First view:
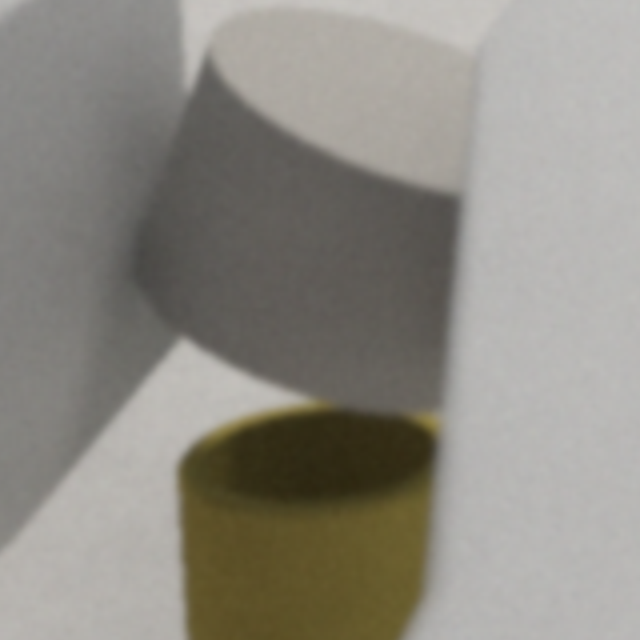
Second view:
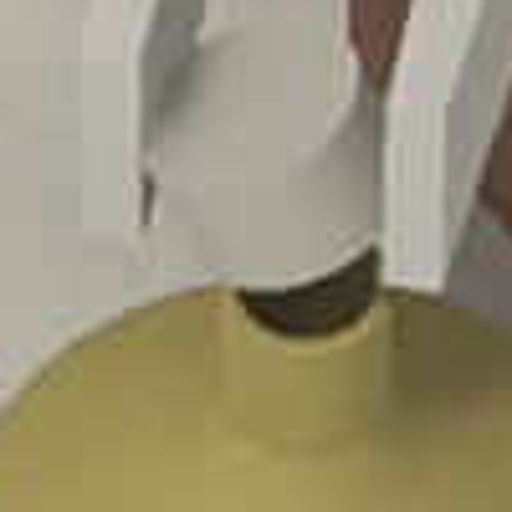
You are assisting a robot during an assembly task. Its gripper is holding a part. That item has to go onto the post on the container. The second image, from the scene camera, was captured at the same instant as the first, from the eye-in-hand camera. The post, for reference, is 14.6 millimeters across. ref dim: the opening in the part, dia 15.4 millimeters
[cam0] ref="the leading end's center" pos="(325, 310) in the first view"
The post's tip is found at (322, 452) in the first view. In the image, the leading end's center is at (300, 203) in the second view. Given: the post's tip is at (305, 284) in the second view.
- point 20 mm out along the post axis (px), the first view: (307, 82)
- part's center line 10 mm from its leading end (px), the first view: (391, 138)
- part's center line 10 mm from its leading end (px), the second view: (257, 122)
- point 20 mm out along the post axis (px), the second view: (307, 130)
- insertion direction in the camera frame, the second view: [-0.03, 0.66, 0.75]
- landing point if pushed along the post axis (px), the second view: (299, 267)
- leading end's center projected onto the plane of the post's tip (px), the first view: (331, 466)
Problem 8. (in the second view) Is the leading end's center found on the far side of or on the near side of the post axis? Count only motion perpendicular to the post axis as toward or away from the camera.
far side
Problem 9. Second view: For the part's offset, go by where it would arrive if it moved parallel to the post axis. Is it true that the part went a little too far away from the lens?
Yes
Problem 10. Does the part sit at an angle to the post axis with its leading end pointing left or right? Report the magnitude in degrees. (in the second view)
21 degrees right
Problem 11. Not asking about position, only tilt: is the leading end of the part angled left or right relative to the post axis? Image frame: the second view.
right
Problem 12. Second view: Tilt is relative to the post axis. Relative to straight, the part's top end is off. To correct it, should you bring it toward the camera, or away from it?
toward
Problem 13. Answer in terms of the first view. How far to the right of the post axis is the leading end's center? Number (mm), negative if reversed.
0.4
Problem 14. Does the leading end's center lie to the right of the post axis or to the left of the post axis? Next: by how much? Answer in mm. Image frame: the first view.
0.4 mm right
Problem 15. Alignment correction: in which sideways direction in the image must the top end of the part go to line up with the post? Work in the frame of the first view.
Left
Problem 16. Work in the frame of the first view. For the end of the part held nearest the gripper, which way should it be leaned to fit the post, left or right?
left
